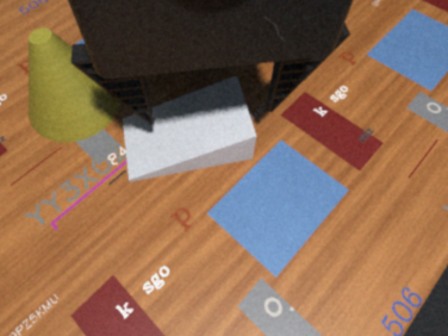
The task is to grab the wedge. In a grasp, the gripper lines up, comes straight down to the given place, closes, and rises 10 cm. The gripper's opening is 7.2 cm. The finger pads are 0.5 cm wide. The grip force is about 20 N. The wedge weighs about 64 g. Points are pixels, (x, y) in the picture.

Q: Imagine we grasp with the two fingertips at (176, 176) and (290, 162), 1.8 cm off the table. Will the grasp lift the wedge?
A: No
